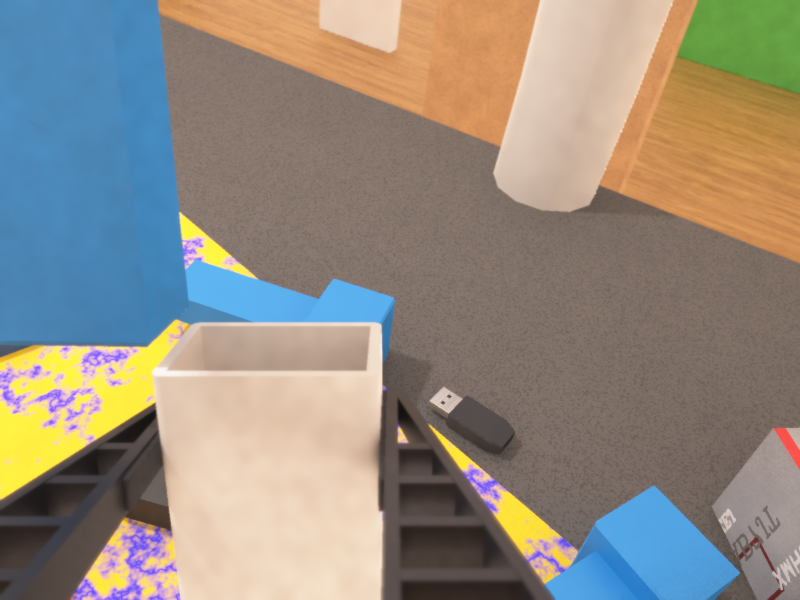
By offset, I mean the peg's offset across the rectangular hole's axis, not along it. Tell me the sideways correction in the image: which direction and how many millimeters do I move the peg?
Right, 28.8 mm
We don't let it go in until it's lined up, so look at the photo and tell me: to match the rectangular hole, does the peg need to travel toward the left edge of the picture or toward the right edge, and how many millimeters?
Toward the right edge, 28.8 mm
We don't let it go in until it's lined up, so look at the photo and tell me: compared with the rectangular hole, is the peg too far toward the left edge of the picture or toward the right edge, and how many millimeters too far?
Toward the left edge, 28.8 mm
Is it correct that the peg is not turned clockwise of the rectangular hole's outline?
No
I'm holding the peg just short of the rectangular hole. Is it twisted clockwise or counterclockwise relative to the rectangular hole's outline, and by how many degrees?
Clockwise, 2.3 degrees.
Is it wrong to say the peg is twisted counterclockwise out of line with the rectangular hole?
Yes
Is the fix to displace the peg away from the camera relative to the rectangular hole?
No
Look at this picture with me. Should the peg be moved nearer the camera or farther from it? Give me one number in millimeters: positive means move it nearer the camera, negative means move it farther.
+10.3 mm
